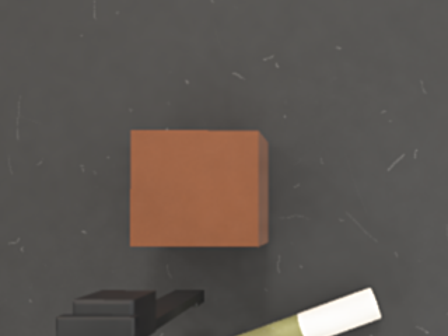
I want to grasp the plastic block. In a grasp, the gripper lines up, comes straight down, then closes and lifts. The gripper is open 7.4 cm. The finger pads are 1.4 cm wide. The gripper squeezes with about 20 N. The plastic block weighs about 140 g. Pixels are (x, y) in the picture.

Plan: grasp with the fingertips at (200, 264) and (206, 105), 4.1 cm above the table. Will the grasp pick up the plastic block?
Yes.
